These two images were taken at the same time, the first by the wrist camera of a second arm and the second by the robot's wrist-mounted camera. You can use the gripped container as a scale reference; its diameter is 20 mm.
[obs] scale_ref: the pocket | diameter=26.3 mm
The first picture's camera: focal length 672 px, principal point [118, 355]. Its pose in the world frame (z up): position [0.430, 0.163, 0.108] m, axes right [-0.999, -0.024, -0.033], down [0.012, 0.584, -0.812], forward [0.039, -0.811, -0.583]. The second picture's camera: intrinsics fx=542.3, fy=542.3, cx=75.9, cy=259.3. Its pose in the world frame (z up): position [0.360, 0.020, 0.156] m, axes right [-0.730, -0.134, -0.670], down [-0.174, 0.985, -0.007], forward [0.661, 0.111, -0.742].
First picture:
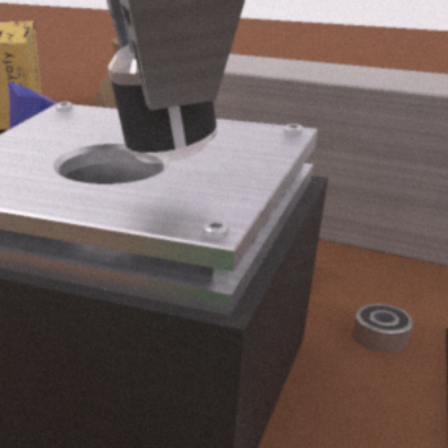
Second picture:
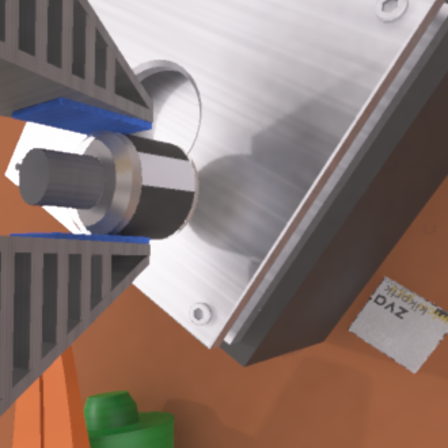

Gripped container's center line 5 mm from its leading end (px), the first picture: [168, 125]
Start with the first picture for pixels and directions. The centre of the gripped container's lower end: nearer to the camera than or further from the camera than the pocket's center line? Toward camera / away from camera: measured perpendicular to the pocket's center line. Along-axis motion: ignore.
Nearer
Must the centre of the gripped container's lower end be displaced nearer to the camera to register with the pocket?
No
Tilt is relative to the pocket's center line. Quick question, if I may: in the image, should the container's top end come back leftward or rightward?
It should come back 11° rightward.
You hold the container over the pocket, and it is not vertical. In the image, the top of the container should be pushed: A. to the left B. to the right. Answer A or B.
B
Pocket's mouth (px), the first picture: [111, 162]
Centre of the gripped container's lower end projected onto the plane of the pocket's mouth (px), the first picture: [172, 185]
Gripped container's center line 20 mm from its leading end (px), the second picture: [93, 183]
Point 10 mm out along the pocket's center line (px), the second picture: [121, 113]
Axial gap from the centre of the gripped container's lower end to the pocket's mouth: 9 mm
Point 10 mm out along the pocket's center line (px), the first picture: [109, 121]
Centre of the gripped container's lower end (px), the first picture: [172, 147]
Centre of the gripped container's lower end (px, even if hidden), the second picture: [167, 192]
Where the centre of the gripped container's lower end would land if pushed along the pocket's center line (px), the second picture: [189, 196]
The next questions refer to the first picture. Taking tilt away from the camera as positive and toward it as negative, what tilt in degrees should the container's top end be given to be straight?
+2°
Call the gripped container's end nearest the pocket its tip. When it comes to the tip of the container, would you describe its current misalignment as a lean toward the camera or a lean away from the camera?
Away
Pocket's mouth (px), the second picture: [147, 122]
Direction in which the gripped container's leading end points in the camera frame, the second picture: [0.80, 0.01, 0.60]
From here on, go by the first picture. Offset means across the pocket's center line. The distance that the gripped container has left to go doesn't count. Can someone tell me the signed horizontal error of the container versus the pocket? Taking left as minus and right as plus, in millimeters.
+14 mm
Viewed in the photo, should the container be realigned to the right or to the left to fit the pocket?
Left
